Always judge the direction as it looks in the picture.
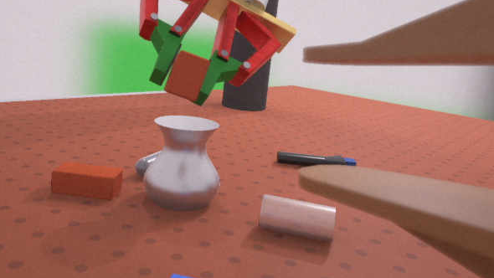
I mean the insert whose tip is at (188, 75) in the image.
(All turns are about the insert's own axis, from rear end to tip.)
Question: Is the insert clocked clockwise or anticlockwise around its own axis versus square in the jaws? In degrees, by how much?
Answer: Anticlockwise, 7 degrees
